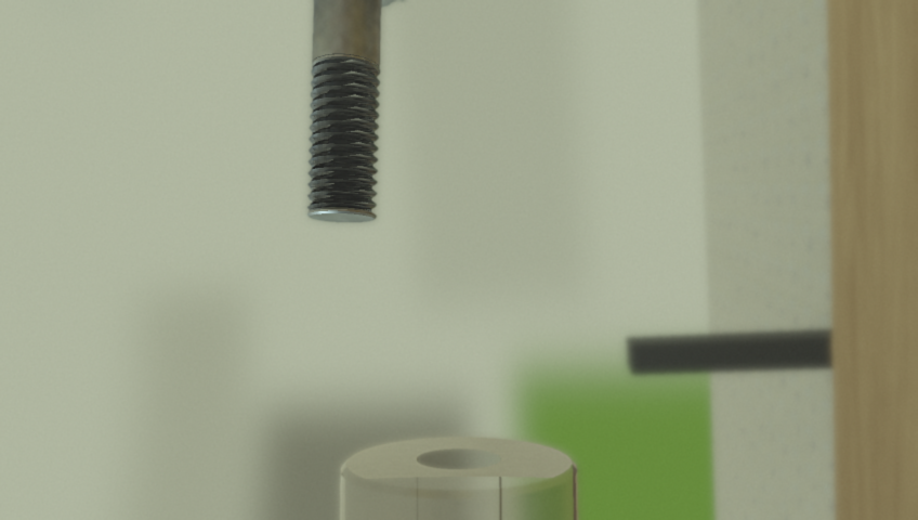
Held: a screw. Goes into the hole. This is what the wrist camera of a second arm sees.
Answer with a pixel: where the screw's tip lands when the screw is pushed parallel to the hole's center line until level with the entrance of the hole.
(339, 468)
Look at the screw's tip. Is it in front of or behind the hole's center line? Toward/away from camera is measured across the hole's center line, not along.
In front
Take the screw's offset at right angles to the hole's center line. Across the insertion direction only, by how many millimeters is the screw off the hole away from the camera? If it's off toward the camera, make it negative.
-2.0 mm
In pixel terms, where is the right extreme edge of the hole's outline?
(500, 457)
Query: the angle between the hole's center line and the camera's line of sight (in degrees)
77
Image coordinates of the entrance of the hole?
(458, 458)
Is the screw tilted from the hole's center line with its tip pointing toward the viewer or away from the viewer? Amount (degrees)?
1° toward
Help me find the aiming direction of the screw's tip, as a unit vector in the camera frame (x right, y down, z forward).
[-0.01, 1.00, -0.09]
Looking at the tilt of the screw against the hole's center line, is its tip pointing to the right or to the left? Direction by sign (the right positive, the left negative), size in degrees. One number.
-1
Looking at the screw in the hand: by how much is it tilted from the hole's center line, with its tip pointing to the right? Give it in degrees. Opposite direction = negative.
-1
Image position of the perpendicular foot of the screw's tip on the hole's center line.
(457, 223)
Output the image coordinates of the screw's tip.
(342, 218)
